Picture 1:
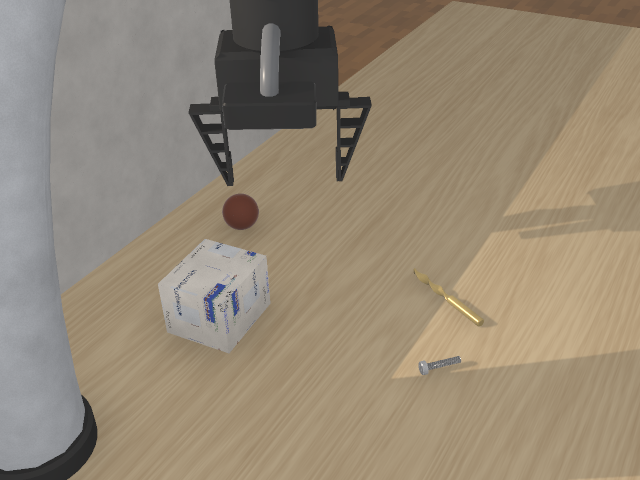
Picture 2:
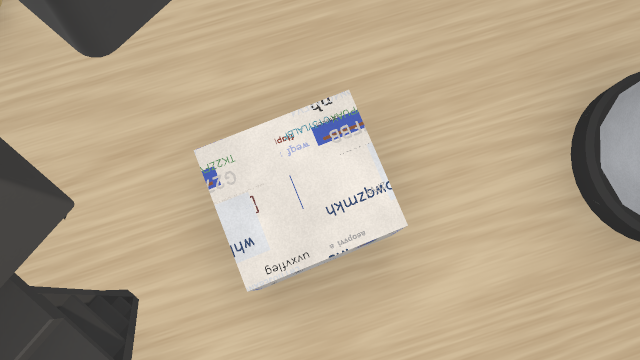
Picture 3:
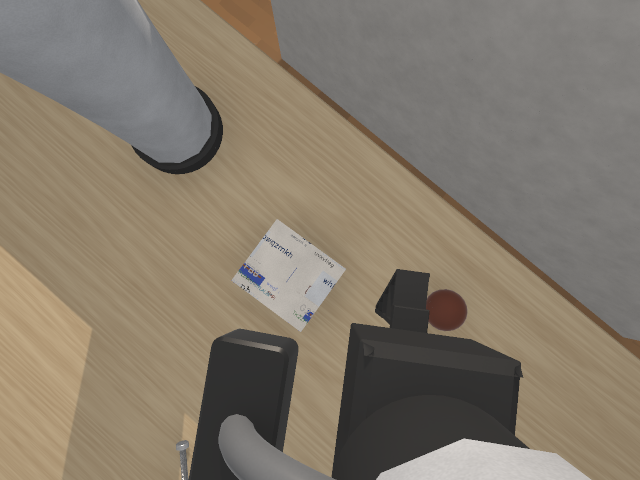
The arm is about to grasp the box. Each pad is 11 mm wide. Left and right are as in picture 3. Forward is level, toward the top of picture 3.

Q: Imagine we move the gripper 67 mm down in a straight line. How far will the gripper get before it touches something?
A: All the way
